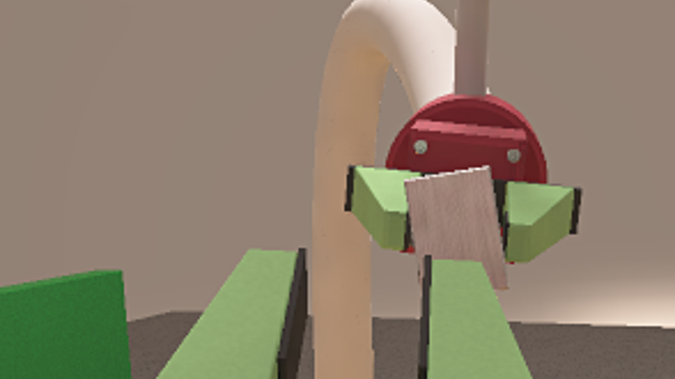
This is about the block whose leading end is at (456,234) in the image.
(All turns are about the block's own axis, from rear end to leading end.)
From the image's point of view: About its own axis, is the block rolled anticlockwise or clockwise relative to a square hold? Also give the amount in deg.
Anticlockwise, 15 degrees
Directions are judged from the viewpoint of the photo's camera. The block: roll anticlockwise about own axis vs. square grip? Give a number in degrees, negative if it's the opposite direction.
15
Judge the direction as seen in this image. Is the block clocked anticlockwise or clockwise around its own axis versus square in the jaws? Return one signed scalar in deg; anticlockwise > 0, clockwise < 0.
15
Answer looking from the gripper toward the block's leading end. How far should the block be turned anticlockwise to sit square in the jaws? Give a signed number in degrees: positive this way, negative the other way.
15
